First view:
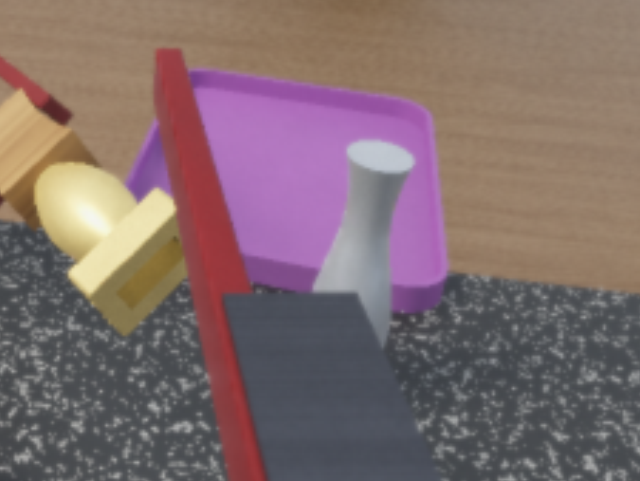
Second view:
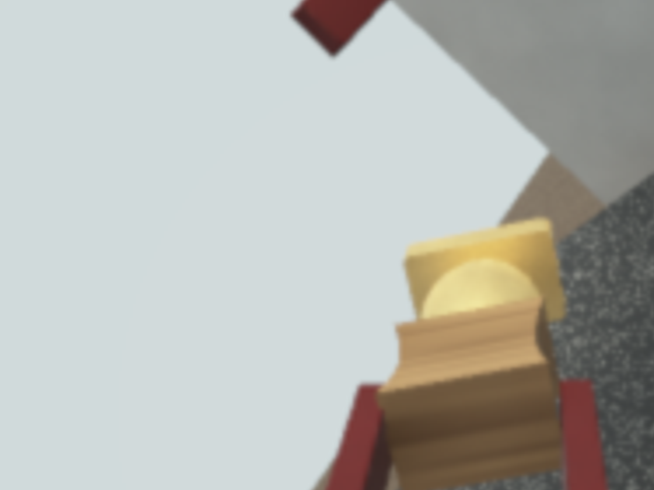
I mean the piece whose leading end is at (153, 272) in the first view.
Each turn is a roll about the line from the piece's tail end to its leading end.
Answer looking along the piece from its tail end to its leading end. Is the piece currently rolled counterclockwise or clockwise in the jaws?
Counterclockwise
